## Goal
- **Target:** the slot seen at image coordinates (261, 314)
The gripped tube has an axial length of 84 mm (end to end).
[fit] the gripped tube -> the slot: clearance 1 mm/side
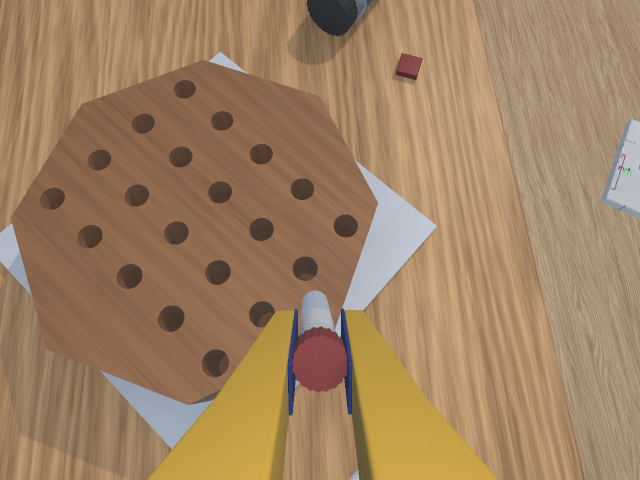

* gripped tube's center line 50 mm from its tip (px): (317, 330)

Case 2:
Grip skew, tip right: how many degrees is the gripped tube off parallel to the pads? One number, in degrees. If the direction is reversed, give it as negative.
-1.4
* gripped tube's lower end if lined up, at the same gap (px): (253, 304)
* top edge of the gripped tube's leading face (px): (315, 291)

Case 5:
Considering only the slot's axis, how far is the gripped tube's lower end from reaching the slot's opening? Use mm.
Unclear from nearly end-on: roughly 27 to 50 mm. A side view would settle it.
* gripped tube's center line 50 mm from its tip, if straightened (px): (313, 276)
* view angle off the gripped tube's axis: 9.8°

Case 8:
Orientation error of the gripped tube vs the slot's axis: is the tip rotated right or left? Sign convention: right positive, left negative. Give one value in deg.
-1.4
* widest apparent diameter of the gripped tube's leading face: 23 px
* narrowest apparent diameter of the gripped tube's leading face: 22 px
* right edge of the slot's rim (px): (274, 314)

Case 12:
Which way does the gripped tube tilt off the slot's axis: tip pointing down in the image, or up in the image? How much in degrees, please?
up, 19.3°

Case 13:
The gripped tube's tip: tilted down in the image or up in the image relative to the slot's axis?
up
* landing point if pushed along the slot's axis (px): (315, 313)
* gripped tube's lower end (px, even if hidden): (314, 302)
